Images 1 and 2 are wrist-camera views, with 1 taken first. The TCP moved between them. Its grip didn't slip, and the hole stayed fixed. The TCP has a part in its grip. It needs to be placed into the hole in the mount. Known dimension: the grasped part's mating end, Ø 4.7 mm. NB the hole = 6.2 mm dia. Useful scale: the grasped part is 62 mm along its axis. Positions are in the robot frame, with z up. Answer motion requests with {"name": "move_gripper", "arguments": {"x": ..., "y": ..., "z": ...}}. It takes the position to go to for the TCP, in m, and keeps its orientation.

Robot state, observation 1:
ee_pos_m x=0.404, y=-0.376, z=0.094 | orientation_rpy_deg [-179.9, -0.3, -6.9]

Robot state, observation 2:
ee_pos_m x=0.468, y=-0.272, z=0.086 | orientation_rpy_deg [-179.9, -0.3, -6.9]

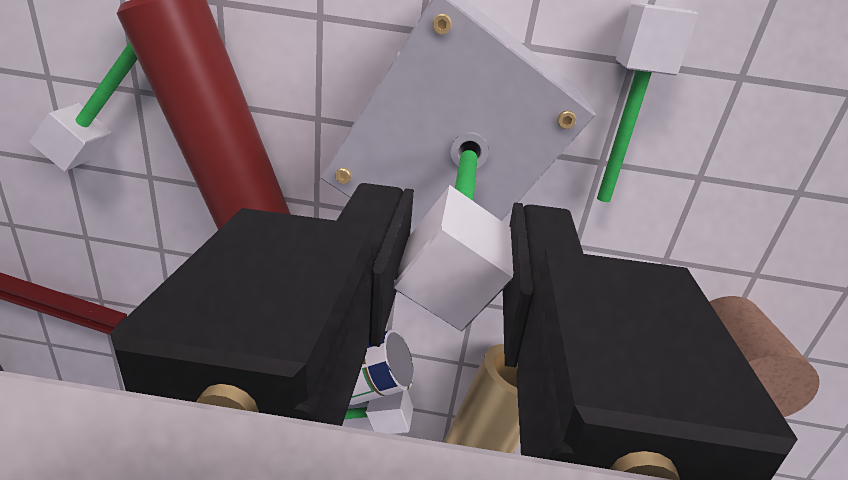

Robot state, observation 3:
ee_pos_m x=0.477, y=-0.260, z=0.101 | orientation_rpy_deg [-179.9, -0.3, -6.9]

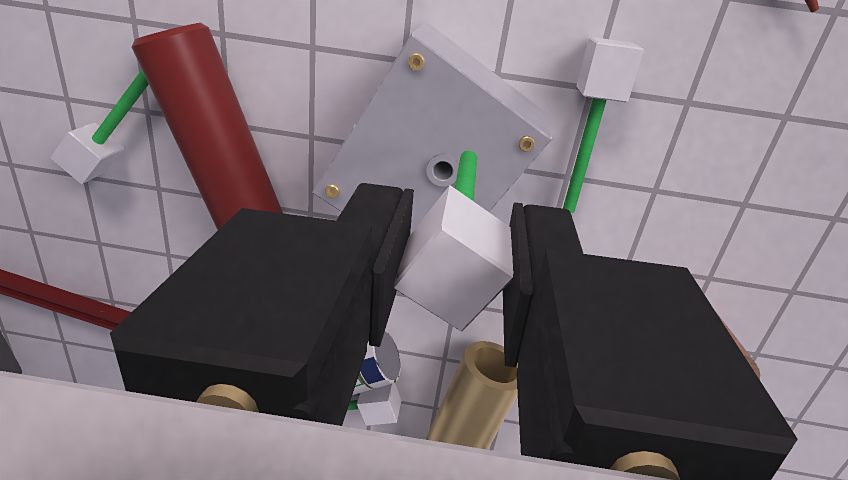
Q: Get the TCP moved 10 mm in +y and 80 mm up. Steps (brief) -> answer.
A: Now at x=0.477, y=-0.260, z=0.101
Move by x=0.000, y=0.010, z=0.080
x: 0.477 + 0.000 = 0.477
y: -0.260 + 0.010 = -0.250
z: 0.101 + 0.080 = 0.181
Answer: {"name": "move_gripper", "arguments": {"x": 0.477, "y": -0.250, "z": 0.181}}
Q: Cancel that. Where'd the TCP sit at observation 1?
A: x=0.404, y=-0.376, z=0.094
